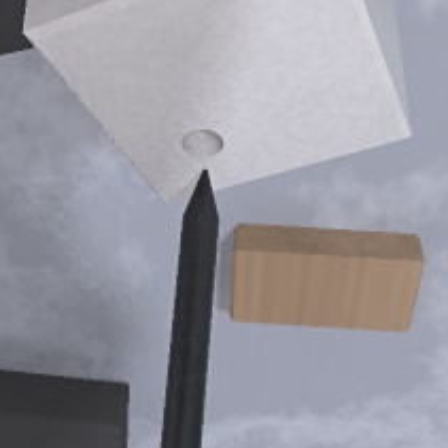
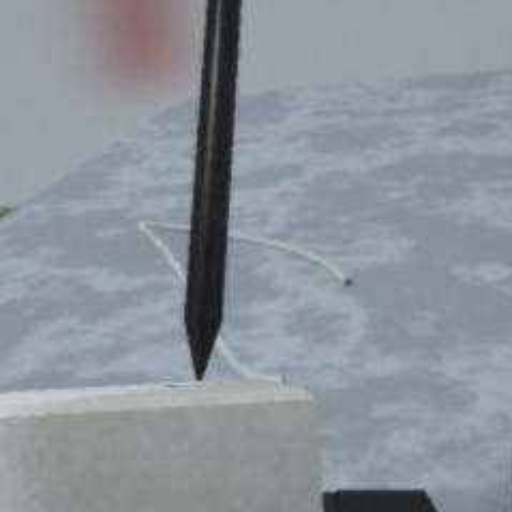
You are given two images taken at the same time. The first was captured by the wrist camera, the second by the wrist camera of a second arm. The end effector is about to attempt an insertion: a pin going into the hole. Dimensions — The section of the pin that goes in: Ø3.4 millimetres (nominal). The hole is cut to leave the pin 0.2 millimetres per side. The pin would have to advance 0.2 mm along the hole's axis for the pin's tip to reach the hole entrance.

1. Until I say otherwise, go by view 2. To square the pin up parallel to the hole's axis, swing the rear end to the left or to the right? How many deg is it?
6 degrees left
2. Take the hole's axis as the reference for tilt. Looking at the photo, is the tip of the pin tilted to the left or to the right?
To the left.
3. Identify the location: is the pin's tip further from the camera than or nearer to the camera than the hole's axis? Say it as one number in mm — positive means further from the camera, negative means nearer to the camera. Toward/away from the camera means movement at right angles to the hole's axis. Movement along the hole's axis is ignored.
3
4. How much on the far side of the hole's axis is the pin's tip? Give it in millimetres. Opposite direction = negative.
3
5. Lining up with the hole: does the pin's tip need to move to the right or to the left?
left
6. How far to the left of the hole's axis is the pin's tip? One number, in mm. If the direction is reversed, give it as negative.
-1
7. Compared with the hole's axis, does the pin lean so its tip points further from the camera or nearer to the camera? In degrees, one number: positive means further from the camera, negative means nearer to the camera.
-5
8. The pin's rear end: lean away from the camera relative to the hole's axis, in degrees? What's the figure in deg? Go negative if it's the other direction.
5
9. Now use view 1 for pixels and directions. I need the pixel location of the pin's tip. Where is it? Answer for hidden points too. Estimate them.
[205, 170]
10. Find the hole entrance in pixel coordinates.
[202, 143]
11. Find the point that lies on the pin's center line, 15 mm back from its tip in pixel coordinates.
[192, 319]
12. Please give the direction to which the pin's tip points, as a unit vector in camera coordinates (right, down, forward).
[0.06, -0.94, 0.32]
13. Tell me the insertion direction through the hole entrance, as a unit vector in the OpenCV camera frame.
[-0.02, -0.90, 0.44]
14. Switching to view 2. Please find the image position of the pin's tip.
[198, 380]
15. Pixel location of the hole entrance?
[186, 385]
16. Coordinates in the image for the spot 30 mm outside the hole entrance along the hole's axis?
[172, 36]
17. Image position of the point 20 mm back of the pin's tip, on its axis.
[213, 158]
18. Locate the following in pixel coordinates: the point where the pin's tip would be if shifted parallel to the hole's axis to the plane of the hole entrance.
[199, 383]
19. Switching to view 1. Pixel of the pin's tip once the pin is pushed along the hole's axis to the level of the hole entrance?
[205, 168]
